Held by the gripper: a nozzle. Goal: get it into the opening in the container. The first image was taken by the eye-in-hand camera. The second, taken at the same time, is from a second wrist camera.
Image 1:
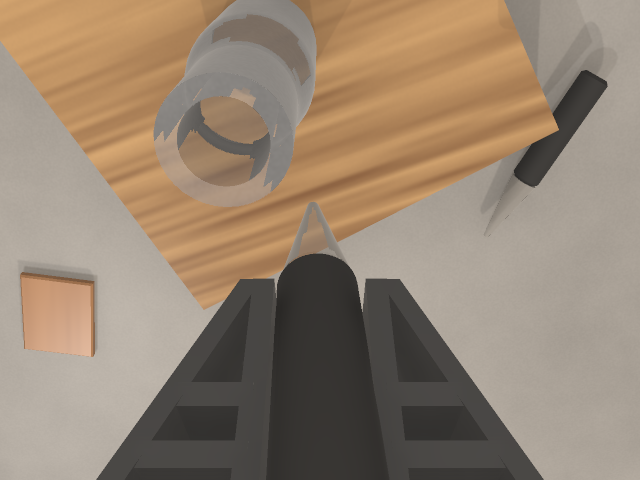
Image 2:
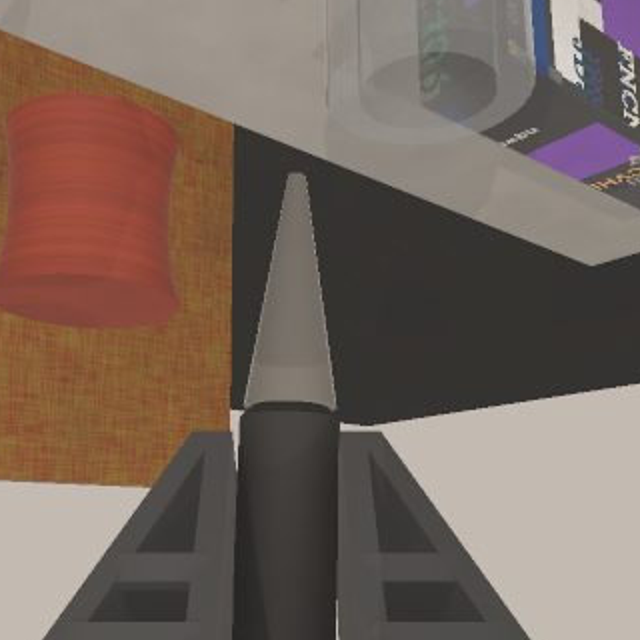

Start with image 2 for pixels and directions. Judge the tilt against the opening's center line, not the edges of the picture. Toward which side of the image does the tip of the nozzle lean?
Right
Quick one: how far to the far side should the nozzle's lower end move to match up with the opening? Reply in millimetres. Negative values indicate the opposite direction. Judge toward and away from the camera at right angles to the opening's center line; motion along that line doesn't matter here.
7
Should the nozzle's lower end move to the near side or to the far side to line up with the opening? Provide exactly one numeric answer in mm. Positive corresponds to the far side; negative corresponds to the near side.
7
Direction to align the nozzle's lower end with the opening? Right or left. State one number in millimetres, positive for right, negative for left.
12
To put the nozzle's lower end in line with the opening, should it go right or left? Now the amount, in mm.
12 mm right
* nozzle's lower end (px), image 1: (313, 207)
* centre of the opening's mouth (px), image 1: (223, 142)
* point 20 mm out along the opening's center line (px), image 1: (201, 194)
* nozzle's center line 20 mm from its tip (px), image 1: (316, 280)
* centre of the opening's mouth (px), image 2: (428, 93)
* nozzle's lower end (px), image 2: (296, 176)
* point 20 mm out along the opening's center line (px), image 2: (435, 287)
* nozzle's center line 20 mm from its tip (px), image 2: (290, 396)
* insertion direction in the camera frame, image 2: [0.00, -0.98, 0.19]
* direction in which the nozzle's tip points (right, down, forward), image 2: [0.03, -0.98, 0.19]
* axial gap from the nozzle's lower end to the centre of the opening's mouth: 11 mm
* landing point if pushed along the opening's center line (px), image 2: (296, 62)
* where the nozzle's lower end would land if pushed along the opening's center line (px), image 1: (313, 177)
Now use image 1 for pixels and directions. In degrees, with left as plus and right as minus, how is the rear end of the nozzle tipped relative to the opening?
-2°
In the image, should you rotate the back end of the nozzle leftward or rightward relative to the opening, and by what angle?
Leftward, 2°
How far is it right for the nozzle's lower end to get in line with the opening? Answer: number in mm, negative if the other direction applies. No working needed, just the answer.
-14
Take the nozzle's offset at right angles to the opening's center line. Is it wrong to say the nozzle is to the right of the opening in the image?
No
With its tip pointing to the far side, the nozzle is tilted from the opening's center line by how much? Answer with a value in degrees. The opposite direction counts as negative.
1
